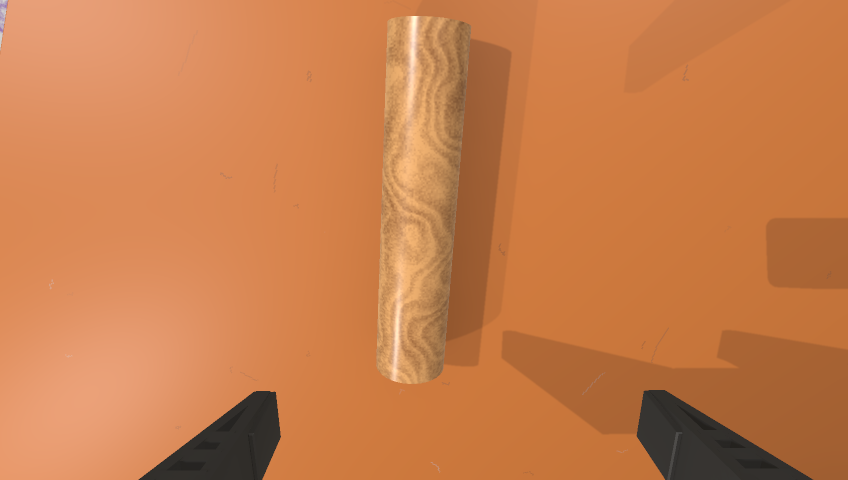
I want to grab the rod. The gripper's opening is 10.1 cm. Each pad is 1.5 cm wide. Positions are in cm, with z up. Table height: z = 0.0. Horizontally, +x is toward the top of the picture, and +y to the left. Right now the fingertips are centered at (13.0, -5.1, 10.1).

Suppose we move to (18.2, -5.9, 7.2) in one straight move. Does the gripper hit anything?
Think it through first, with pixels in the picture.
Path of the gripper's tip: (459, 413) to (480, 208)
Height above the table: 10.1 cm to 7.2 cm
Nothing is in the way.
Answer: No
